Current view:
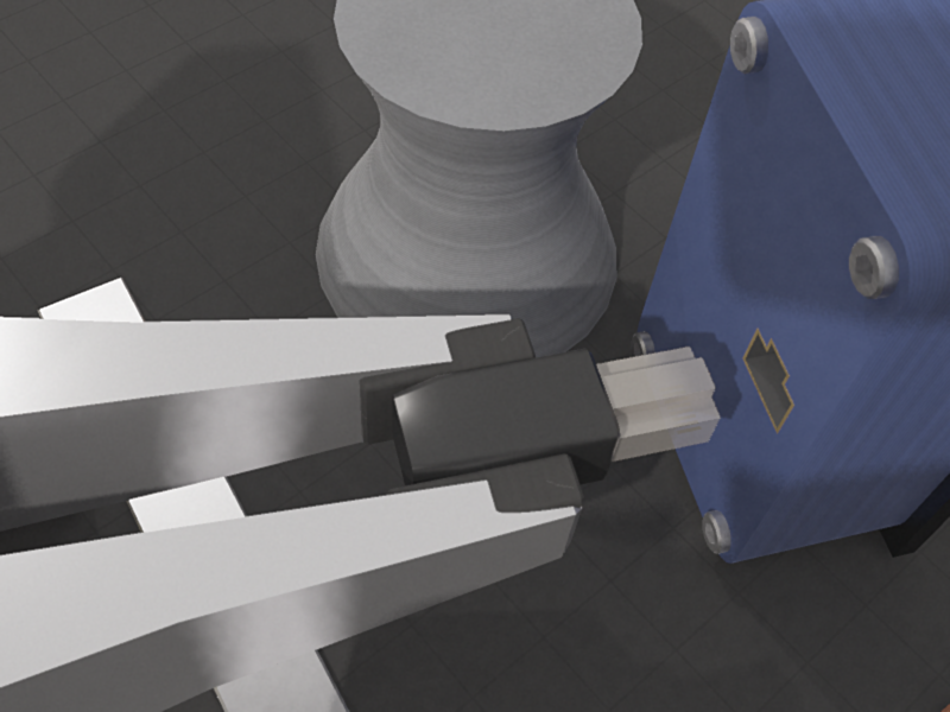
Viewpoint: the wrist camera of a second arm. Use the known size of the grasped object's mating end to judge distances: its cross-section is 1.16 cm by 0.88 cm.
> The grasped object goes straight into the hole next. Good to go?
Yes. It's lined up and straight, so push it straight in.
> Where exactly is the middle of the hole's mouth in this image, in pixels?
[767, 380]
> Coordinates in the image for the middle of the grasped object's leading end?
[700, 393]
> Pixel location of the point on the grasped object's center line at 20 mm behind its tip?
[562, 421]
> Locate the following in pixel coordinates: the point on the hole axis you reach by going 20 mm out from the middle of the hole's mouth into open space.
[633, 407]
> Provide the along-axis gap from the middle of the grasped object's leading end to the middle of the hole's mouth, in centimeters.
1.0 cm
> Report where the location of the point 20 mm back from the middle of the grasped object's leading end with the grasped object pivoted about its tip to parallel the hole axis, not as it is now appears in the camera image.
[562, 421]
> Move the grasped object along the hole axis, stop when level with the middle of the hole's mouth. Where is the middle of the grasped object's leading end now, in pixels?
[767, 380]
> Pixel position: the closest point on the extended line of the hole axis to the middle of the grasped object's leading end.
[700, 394]
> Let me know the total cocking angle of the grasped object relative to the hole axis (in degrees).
0.1 degrees
